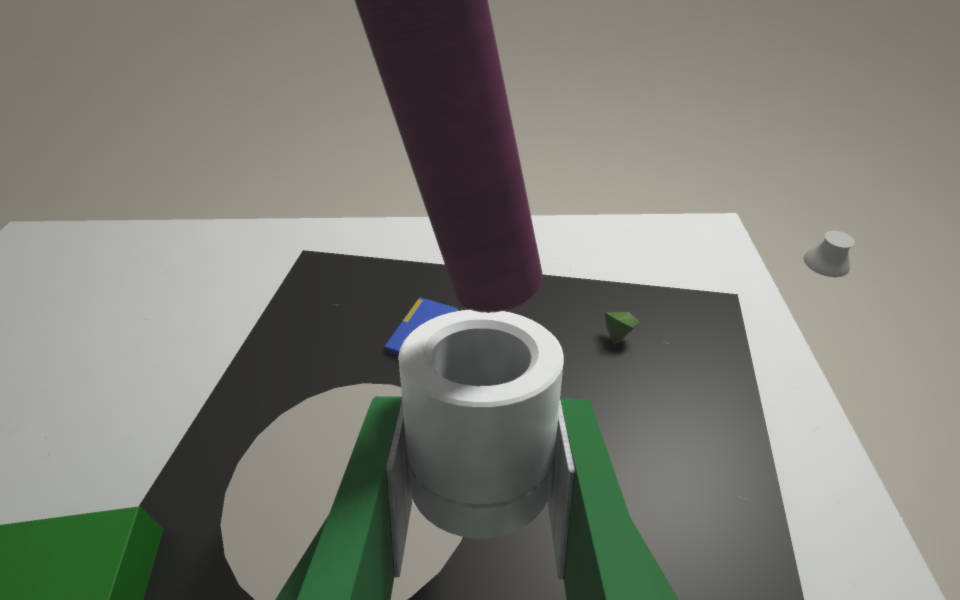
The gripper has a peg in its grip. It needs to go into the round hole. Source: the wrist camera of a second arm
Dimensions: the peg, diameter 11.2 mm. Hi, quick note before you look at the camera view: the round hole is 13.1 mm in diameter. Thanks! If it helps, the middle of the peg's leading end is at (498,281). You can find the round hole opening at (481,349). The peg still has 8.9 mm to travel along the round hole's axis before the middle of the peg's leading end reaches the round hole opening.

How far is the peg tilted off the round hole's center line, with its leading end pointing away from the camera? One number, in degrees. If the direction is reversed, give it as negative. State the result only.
11
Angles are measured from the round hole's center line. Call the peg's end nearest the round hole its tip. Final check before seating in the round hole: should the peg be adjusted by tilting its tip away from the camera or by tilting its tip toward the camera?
It should be adjusted by tilting its tip 11° toward the camera.
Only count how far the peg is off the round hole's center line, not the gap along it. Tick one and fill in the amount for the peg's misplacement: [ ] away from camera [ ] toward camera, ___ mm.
Away from camera, 2.2 mm
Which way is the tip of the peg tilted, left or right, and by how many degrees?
Right, 13 degrees
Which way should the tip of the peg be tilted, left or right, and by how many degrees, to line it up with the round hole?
Left, 13 degrees
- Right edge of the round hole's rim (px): (531,350)
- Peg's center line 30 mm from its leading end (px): (429,29)
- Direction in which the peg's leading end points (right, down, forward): [0.22, 0.74, 0.63]
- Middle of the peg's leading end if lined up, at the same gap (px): (481,290)
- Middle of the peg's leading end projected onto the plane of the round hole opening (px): (496,340)
